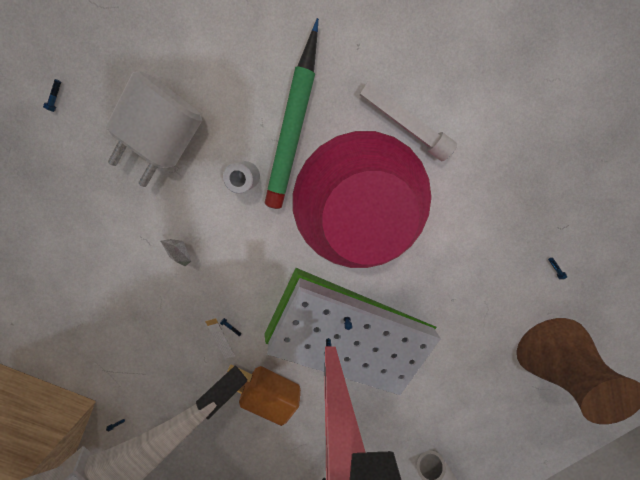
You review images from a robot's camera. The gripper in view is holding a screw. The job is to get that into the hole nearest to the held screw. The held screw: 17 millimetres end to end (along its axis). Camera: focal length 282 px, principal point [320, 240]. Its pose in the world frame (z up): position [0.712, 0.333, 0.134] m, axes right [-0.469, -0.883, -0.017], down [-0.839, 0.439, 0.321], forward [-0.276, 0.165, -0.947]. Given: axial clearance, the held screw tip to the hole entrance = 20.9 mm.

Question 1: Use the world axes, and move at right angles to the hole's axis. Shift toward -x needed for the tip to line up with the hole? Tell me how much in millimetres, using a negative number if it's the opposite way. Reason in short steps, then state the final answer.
Move to the right ≈ 1.0 mm, along [-0.36, -0.93, -0.07]
Move away from the viewer ≈ -3.6 mm, along [-0.93, 0.36, -0.04]
x: 1.0 × -0.36 + -3.6 × -0.93 = 3.0 mm
Answer: -3.0
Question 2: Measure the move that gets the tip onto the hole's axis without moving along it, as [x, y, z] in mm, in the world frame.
[3.0, -2.2, 0.1]
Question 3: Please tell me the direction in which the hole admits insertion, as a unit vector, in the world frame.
[0.07, 0.05, -1.00]
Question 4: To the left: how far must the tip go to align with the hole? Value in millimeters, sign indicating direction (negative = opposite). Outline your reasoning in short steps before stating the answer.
Tip at [328, 340], hole at [326, 312]
Gap along the axis ≈ 20.9 mm
Pushed straight in, it lands at [325, 317]
Its miss has a component of 1.5 px to the left
Scale that way ≈ 1.57 px/mm
Offset = 1.5 / 1.57 = 1.0 mm
Answer: -1.0
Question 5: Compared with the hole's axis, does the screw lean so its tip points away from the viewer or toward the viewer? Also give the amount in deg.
Can't tell exactly from this view: somewhere between 20° toward and 15° away. I'd look again from closer, or from another side.
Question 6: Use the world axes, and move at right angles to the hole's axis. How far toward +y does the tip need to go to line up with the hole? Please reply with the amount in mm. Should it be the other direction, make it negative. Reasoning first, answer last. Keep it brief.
Move to the right ≈ 1.0 mm, along [-0.36, -0.93, -0.07]
Move away from the viewer ≈ -3.6 mm, along [-0.93, 0.36, -0.04]
y: 1.0 × -0.93 + -3.6 × 0.36 = -2.2 mm
Answer: -2.2
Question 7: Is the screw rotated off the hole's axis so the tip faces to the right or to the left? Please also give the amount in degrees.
Unclear from this view: probably between 12° left and 17° right. A closer look or another angle would help.
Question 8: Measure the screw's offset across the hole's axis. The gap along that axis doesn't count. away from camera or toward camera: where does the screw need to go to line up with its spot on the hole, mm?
toward camera, 3.6 mm
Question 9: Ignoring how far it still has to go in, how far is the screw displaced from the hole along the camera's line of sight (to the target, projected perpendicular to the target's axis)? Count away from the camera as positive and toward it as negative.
+3.6 mm
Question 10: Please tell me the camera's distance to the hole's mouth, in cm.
18.5 cm
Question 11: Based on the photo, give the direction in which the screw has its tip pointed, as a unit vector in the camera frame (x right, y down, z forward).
[-0.04, -0.35, 0.93]
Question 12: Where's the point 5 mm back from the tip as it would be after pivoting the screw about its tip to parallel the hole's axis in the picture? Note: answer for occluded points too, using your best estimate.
[329, 346]
